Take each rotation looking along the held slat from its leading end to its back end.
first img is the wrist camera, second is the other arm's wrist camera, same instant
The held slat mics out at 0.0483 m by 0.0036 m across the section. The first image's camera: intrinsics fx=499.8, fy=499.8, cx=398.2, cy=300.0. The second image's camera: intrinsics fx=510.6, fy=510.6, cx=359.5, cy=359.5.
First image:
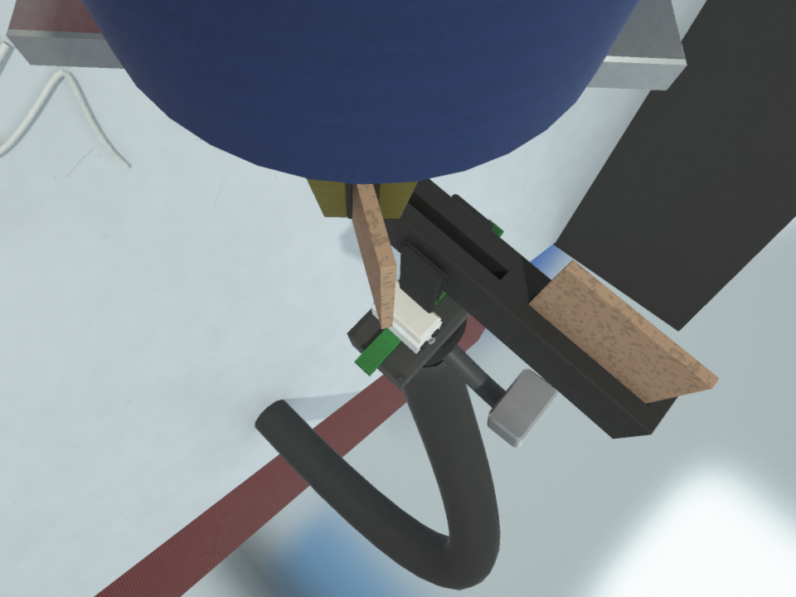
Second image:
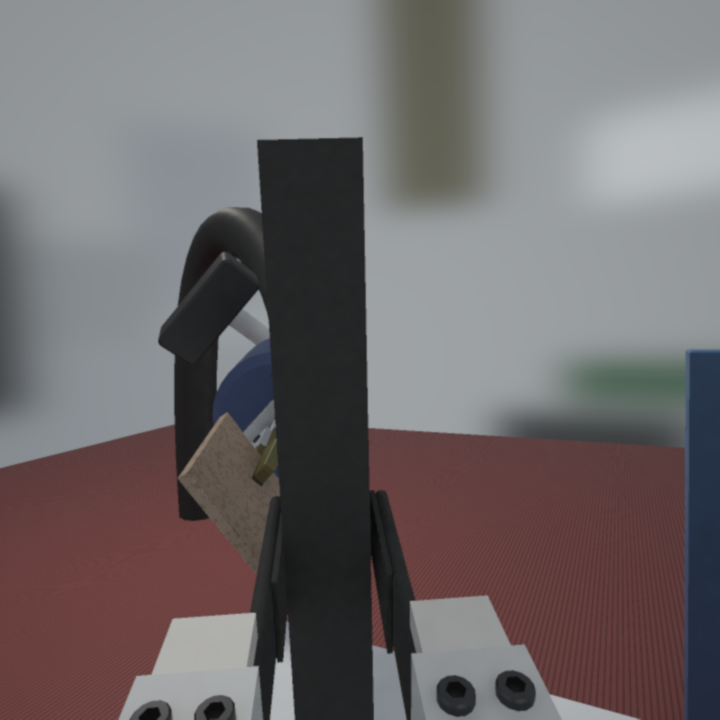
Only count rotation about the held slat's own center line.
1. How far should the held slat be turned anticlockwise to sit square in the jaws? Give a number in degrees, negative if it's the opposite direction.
14

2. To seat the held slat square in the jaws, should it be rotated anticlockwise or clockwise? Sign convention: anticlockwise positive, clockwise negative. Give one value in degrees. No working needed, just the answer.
14

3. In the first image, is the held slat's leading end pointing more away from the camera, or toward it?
away
